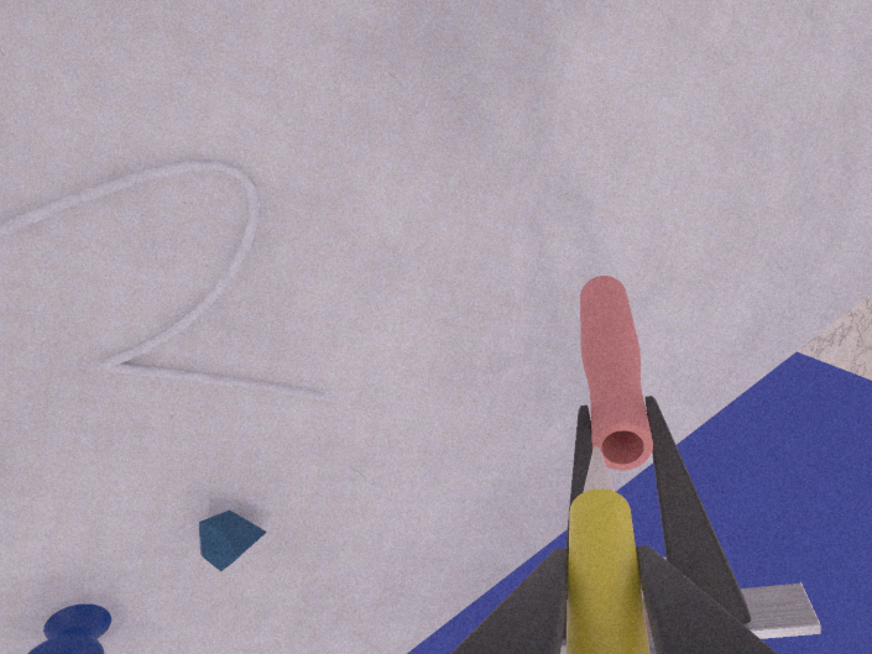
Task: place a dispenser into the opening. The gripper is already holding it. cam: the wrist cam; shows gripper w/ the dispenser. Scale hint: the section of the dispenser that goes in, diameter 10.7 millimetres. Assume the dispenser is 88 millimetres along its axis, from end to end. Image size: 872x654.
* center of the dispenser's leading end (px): (596, 449)
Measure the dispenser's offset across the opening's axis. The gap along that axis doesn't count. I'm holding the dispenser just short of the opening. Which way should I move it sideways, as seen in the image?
Right.
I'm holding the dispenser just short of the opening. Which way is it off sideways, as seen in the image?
Left.
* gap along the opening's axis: 0 mm
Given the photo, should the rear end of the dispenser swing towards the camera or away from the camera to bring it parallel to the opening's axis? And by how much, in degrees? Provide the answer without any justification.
away, 4°
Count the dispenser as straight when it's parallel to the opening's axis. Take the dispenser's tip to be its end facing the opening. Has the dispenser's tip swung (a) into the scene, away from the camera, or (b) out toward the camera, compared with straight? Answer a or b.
a
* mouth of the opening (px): (622, 447)
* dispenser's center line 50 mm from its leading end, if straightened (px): (604, 595)
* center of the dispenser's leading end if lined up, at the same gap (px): (622, 448)
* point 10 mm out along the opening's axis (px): (625, 469)
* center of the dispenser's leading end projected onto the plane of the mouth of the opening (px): (596, 448)
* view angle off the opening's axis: 39°
